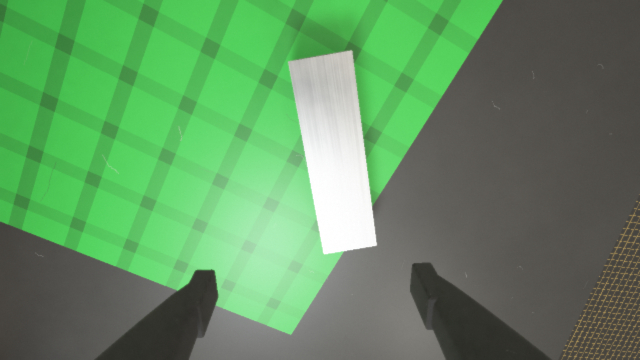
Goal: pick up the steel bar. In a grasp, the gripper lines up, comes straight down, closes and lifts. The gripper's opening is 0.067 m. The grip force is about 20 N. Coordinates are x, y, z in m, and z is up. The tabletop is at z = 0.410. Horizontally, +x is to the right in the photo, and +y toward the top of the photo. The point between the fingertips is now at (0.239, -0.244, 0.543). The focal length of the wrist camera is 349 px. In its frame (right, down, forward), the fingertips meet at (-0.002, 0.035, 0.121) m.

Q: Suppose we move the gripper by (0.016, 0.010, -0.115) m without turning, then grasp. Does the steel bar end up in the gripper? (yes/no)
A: yes

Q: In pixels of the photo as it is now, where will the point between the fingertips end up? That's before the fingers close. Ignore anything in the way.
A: (336, 157)

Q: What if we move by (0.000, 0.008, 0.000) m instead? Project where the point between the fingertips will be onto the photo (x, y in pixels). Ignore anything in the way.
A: (314, 260)

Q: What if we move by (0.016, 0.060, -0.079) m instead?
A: (342, 82)

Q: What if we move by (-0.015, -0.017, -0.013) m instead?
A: (277, 297)

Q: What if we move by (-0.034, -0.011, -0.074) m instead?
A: (251, 216)
